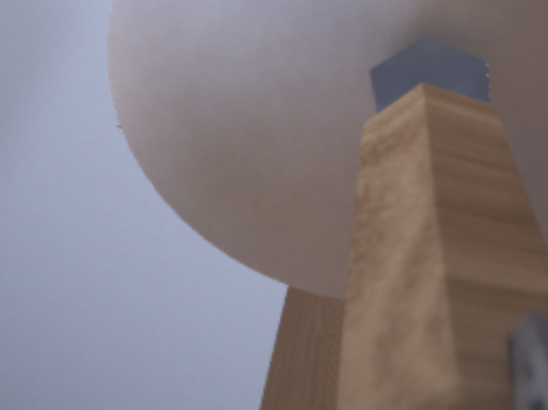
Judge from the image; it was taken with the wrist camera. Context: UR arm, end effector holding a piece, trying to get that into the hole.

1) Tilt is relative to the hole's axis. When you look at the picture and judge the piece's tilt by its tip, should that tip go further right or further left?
The tip should go further right.
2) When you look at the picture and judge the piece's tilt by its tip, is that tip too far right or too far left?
The tip is too far left.
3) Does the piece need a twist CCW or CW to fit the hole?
It needs a 2° twist CW.
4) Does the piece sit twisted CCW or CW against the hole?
It sits twisted 2° CCW.
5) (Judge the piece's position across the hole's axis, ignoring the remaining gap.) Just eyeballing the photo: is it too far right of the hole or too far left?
It's too far right.
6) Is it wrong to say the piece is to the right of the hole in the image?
No
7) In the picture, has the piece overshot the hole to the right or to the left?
It has overshot to the right.
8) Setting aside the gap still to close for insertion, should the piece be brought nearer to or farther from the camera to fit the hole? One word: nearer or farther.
nearer
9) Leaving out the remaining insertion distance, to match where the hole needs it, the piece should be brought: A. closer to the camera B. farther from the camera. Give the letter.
A
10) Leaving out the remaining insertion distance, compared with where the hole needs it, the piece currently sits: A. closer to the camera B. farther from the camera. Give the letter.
B
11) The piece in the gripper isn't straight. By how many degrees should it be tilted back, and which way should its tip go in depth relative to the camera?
7°, tip toward the camera
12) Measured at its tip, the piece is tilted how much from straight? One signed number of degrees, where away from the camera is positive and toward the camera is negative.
+7°
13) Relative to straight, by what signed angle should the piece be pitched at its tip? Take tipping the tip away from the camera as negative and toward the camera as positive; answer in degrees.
+7°
